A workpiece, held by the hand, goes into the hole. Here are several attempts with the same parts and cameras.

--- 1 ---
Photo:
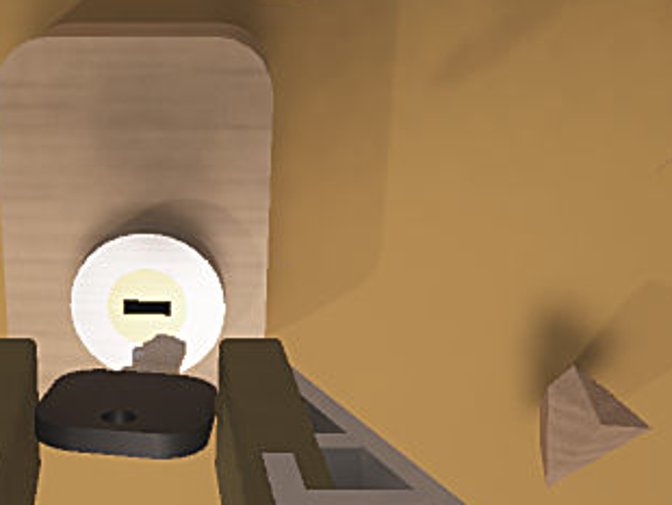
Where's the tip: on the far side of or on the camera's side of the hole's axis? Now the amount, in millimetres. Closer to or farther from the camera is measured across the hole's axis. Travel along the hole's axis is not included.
camera's side, 2.4 mm
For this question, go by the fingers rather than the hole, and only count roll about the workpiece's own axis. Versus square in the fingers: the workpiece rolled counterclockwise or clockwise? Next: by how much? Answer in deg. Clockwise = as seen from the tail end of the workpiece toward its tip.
clockwise, 1 deg
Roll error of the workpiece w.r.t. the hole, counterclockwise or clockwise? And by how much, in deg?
clockwise, 1 deg
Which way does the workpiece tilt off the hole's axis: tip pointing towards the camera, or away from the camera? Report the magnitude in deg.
away, 5 deg
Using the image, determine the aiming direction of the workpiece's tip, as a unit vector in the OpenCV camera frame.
[0.18, -0.24, 0.95]

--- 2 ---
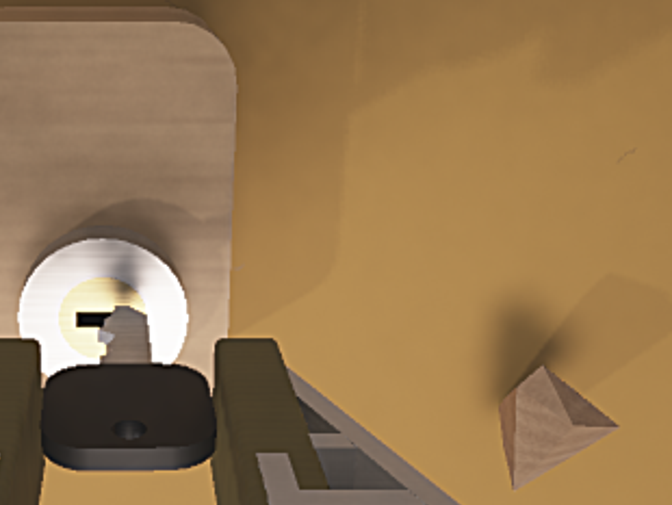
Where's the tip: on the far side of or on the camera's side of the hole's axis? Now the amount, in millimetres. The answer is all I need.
camera's side, 2.4 mm
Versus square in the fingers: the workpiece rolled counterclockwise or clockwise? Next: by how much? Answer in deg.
0 deg
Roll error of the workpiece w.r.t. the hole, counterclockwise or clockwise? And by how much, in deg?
0 deg
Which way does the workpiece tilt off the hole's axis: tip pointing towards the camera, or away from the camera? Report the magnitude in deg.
towards, 3 deg
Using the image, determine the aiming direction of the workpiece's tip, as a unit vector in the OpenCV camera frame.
[-0.03, -0.39, 0.92]

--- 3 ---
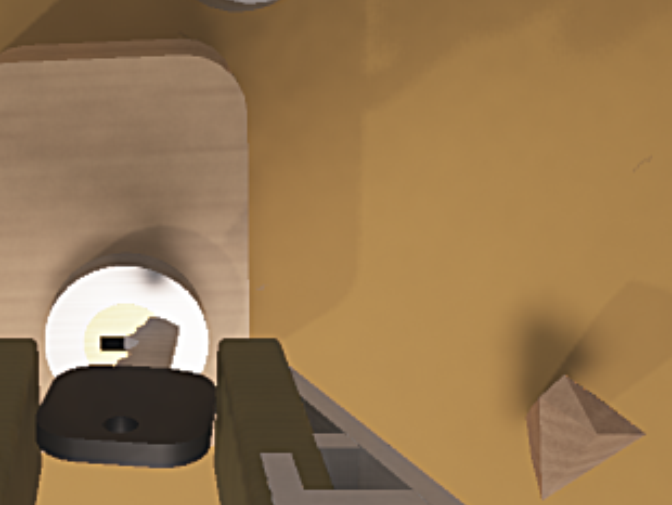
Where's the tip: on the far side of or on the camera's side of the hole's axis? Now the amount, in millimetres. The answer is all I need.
camera's side, 6.2 mm
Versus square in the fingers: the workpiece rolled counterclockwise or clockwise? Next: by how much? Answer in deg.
0 deg
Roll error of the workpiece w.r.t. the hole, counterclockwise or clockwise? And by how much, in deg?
clockwise, 3 deg
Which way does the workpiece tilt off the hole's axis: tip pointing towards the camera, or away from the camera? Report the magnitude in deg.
towards, 1 deg
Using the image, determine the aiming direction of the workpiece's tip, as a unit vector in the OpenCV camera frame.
[0.14, -0.33, 0.93]
